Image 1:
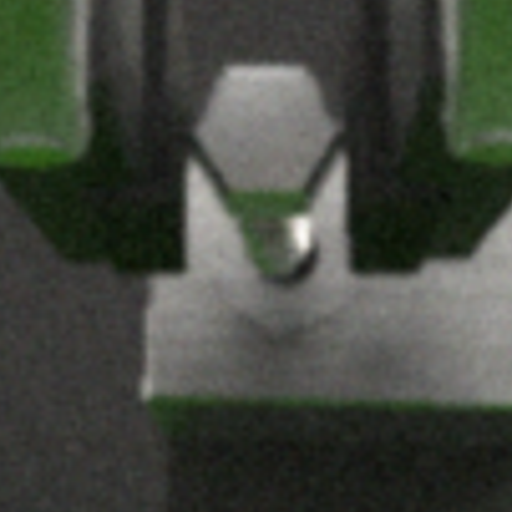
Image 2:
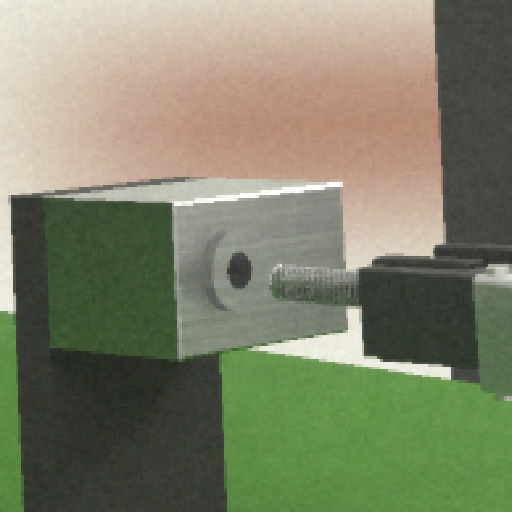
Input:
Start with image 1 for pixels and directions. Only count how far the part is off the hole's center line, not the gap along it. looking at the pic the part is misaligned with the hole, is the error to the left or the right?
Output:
to the left

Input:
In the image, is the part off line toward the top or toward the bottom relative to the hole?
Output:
Toward the bottom

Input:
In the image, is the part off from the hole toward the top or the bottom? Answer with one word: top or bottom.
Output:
bottom
